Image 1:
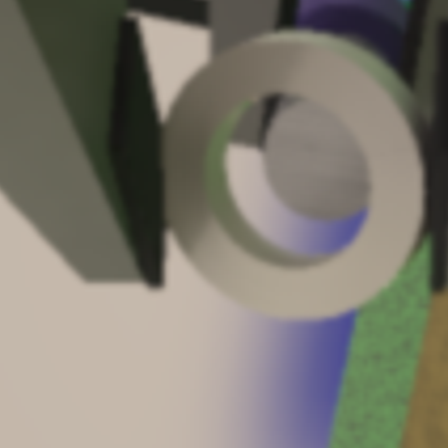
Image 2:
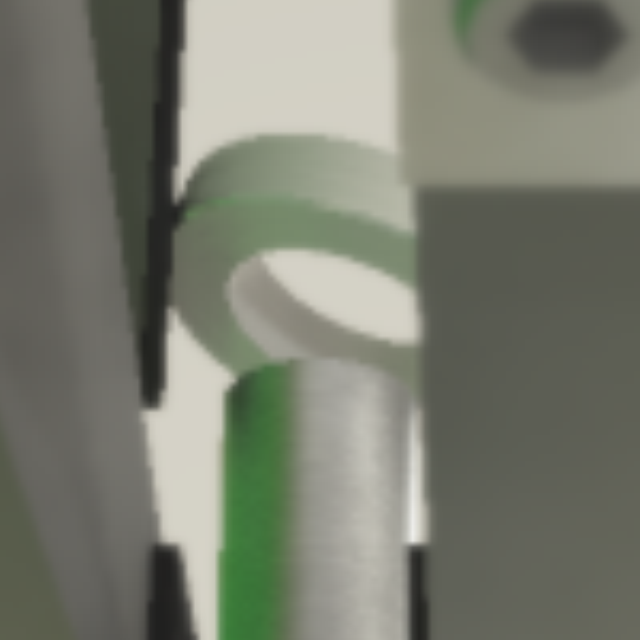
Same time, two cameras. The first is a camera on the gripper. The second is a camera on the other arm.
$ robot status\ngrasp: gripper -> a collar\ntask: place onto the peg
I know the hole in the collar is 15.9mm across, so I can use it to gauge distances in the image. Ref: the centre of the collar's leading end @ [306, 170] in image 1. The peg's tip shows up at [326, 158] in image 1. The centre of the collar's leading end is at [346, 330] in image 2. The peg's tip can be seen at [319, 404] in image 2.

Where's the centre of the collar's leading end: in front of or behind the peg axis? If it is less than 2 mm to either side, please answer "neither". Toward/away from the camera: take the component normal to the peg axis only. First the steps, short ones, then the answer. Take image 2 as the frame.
Leading end at [346, 330], peg at [319, 404]
Gap along the axis ≈ 5.4 mm
Pushed straight on, it lands at [345, 406]
Its miss has a component of 1.2 px away from the viewer
Scale that way ≈ 7.5 px/mm
Offset = 1.2 / 7.5 = 0.2 mm
=> neither
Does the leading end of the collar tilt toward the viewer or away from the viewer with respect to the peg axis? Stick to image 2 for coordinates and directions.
Toward
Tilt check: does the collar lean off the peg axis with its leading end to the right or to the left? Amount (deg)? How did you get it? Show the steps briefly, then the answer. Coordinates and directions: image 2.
Leading end at [346, 330]
10 mm back along its center line: [396, 204]
If it were straight, that would be at [348, 191]
The difference has a component of 48.3 px to the right
At about 15.55 px/mm, that's 48.3 / 15.55 = 3.1 mm
Its rear end leans asin(3.1 / 10) = 18° that way, so its leading end points to the left
=> Left, 18°
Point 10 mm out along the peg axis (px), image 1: [322, 181]
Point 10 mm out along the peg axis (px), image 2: [322, 263]
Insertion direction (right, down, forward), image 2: [0.00, 0.96, -0.29]
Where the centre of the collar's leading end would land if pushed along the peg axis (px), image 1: [309, 158]
